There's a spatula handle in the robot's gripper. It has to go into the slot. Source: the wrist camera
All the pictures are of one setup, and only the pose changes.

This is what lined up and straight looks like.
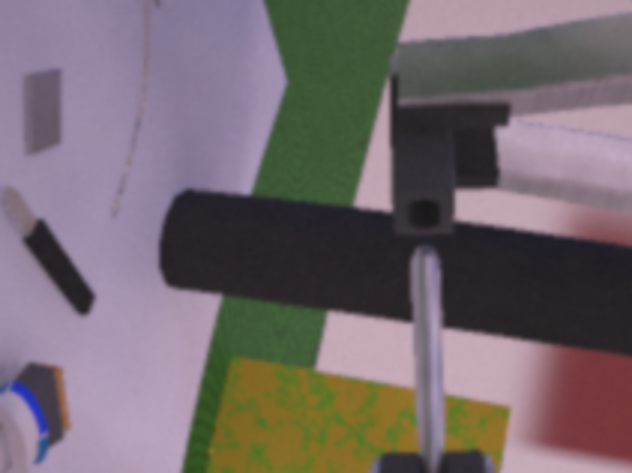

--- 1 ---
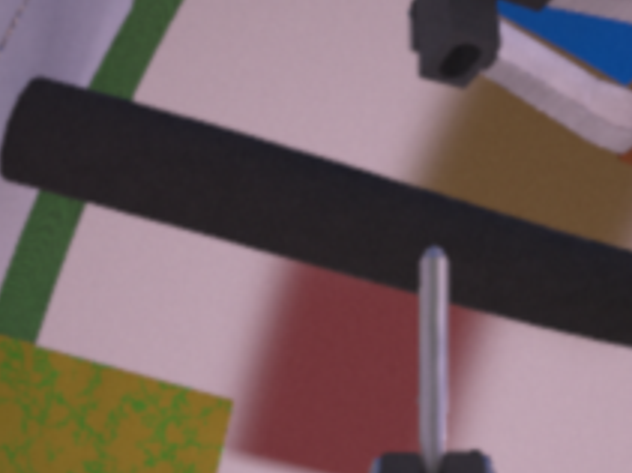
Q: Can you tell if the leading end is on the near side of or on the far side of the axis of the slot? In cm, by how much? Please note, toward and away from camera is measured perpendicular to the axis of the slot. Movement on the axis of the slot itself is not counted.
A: far side, 0.21 cm
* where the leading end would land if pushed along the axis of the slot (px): (427, 67)
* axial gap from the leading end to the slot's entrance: 5.99 cm

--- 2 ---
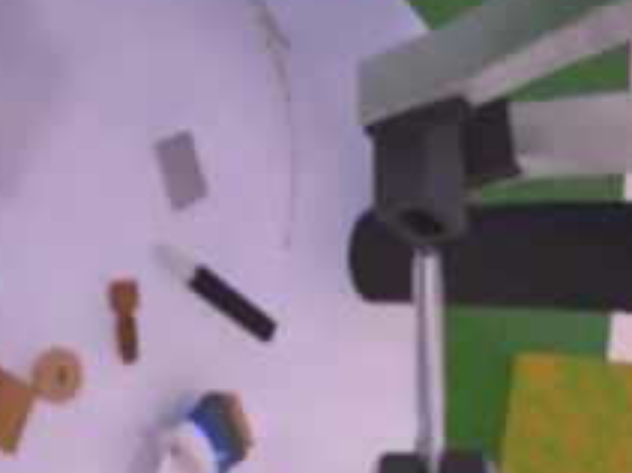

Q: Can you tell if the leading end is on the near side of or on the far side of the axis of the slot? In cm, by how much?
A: far side, 0.18 cm
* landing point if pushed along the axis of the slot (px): (425, 227)
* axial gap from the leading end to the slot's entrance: 0.75 cm

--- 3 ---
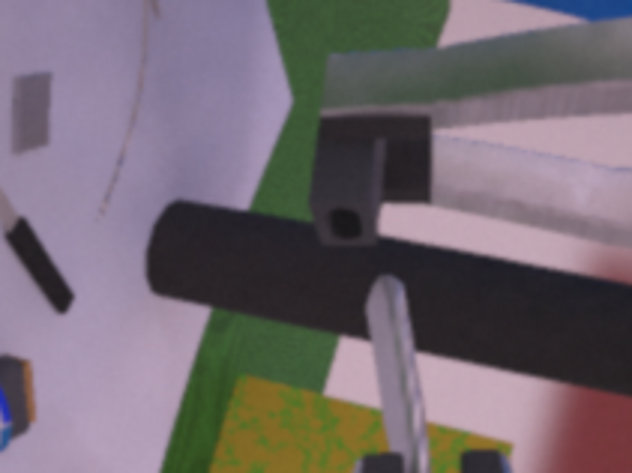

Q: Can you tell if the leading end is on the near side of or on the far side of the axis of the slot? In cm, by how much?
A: far side, 1.24 cm
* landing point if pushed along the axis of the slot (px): (384, 249)
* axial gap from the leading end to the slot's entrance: 1.07 cm

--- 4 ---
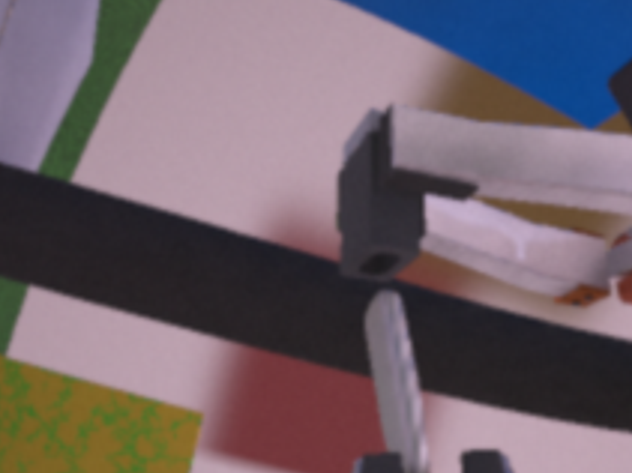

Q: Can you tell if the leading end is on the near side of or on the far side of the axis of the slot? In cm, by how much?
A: far side, 0.01 cm
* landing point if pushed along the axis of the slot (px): (380, 264)
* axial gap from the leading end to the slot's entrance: 1.06 cm

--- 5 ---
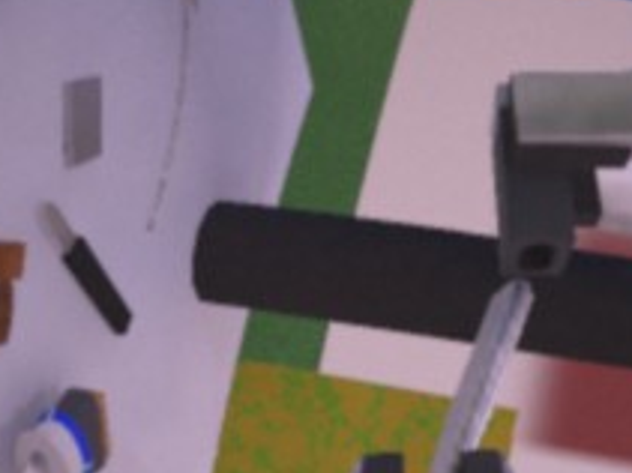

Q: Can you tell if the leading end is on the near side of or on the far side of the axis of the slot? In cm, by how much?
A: far side, 1.56 cm
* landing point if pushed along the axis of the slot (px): (515, 283)
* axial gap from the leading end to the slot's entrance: 0.10 cm

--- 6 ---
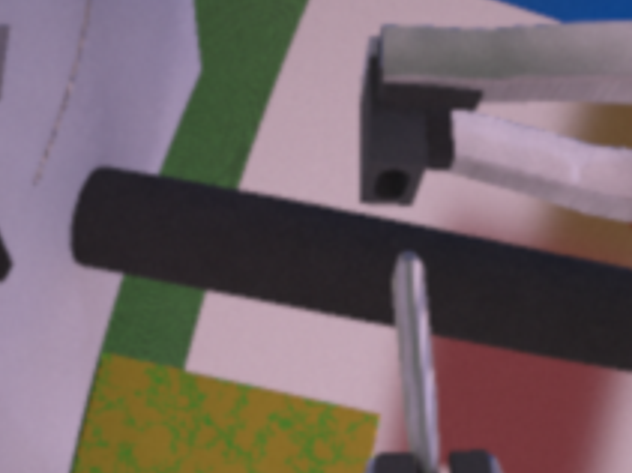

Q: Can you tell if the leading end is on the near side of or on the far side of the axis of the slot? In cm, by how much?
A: near side, 0.43 cm
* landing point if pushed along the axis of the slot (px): (404, 176)
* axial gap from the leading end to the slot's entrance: 2.44 cm

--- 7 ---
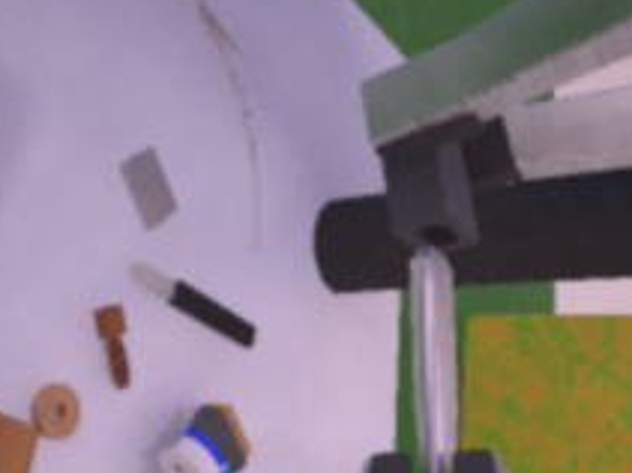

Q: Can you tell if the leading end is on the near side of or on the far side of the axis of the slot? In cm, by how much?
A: near side, 0.61 cm
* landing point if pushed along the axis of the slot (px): (427, 229)
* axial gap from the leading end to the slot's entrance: 0.63 cm
